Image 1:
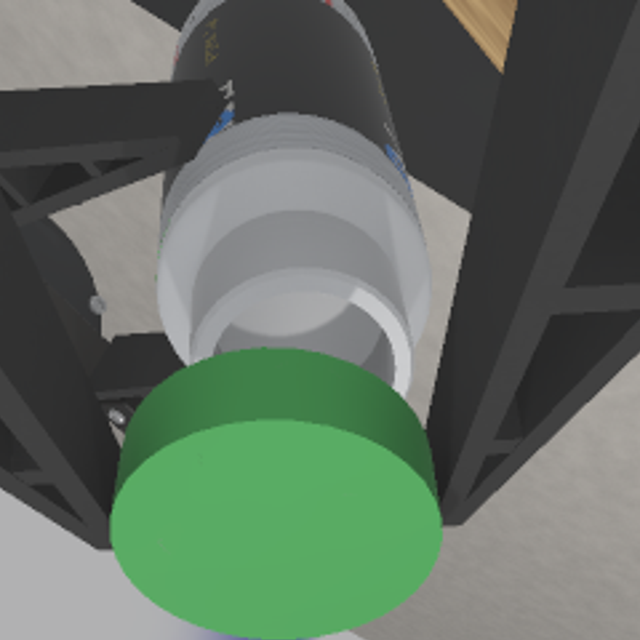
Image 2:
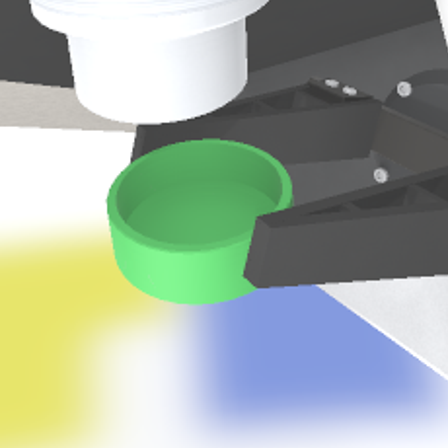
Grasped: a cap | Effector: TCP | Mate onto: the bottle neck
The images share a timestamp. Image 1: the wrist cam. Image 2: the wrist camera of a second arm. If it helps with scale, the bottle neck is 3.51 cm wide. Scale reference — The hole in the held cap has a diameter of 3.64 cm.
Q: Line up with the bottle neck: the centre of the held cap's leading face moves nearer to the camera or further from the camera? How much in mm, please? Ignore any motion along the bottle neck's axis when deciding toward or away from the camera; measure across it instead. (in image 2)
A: further, 2.0 mm
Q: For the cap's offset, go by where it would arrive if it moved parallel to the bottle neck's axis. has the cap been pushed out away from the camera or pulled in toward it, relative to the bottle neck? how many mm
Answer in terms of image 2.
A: pulled in toward the camera, 2.0 mm
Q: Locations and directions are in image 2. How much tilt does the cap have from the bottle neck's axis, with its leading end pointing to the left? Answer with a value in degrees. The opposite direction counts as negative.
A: 1
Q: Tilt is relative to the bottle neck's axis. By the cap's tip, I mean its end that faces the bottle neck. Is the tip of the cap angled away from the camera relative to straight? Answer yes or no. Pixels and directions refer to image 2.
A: yes
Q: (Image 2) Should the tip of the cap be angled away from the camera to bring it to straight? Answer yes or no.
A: no
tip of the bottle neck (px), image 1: (303, 377)
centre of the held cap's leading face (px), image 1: (279, 478)
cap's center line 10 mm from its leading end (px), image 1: (279, 535)
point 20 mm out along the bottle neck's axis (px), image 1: (312, 468)
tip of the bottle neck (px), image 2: (162, 81)
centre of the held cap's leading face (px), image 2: (198, 187)
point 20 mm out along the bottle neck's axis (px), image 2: (170, 162)
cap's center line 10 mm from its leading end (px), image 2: (202, 224)
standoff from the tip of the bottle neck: 25.5 mm
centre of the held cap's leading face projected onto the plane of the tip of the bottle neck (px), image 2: (190, 82)
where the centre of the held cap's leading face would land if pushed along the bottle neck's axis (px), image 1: (271, 358)
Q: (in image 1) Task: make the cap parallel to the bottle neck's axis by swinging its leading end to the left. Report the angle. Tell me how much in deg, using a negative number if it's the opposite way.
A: 2
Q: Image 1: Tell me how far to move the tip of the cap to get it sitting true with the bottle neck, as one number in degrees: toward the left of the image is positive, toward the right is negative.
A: 2°
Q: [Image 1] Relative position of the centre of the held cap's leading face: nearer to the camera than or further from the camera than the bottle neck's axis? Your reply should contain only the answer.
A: nearer
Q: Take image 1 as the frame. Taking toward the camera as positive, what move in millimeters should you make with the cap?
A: -3.9 mm
